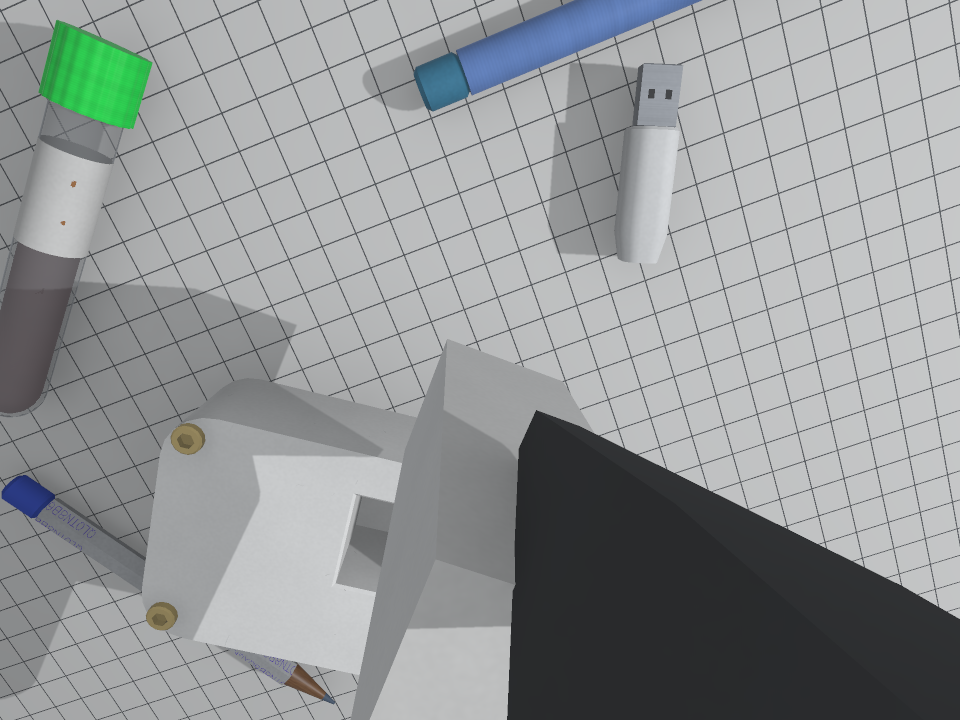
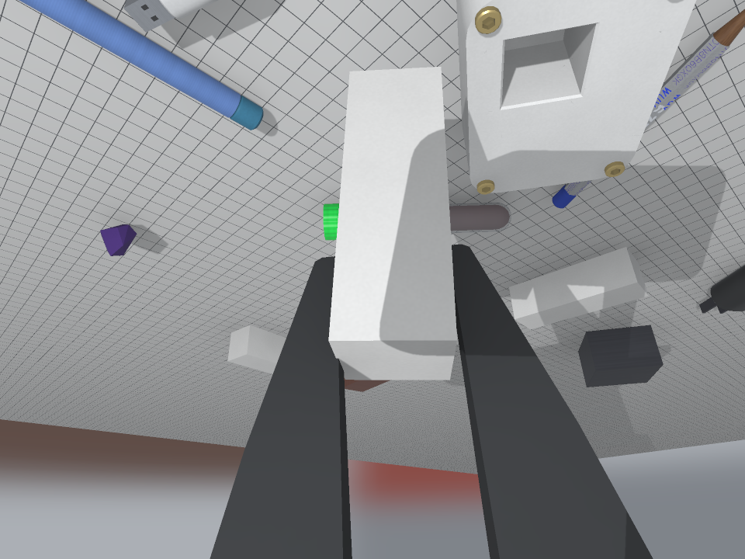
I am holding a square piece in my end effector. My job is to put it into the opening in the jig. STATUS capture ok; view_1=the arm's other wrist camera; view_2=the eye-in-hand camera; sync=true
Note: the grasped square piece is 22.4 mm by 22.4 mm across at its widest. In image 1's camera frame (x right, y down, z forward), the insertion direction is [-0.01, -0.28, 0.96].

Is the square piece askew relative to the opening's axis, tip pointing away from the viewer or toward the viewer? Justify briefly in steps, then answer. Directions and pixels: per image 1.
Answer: Tip at (483, 415)
50 mm back along its center line: (504, 571)
If it were straight, that would be at (488, 588)
The difference has a component of 18.7 px toward the viewer
At about 8.14 px/mm, that's 18.7 / 8.14 = 2.3 mm
Its tail end leans asin(2.3 / 50) = 3° that way, so its tip points away from the viewer
Final answer: away
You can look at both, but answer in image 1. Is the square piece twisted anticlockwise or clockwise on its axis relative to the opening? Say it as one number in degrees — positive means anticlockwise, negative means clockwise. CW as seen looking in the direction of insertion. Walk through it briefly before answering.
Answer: Across its tip, its midline runs from (425, 395) to (539, 435)
Matched to the opening, that would run from (423, 401) to (541, 429)
So it's rolled about 6° clockwise
Final answer: -6
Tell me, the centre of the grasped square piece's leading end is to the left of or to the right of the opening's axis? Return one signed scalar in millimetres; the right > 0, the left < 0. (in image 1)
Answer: +13.8
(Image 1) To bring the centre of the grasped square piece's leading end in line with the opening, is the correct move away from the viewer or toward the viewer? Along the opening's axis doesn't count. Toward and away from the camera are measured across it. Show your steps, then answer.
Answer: Image 1: tip at (483, 415), opening at (396, 553)
Image 2: tip at (396, 105), opening at (545, 70)
Let g be the gap along the axis, d the offset away from image 1's camera, and s the offset to the right in image 1
s ≈ 13.8 mm
In image 1 it looks -26.3 mm out along the axis: 0.56 g + 0.82 d - 0.07 s = -26.3
In image 2 it looks -36.7 mm across the axis (right is positive): 0.98 d + 0.18 s = -36.7
Solving: g = 13.3 mm, d = -40.0 mm
Final answer: away
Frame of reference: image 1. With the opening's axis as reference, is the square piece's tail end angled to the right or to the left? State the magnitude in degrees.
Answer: right, 2°
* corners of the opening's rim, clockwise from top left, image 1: (355, 496), (459, 520), (434, 606), (334, 585)
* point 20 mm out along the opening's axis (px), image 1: (383, 614)
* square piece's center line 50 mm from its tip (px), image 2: (395, 268)
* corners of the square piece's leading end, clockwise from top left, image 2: (349, 71), (441, 66), (438, 135), (359, 138)
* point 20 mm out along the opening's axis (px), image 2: (560, 122)
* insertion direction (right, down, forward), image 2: [-0.02, -0.88, 0.48]
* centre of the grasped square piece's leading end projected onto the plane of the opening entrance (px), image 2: (394, 70)
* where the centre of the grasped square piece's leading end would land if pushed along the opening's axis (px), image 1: (482, 391)
